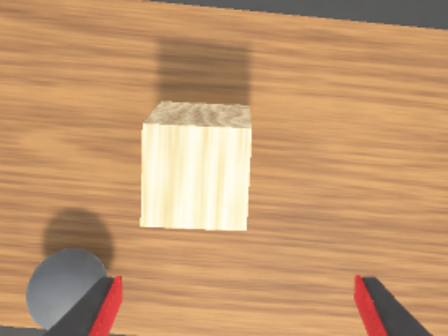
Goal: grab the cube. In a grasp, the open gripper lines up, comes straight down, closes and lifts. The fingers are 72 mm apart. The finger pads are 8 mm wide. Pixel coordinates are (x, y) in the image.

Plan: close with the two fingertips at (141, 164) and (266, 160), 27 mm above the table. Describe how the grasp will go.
It's held firmly, and lifts cleanly.
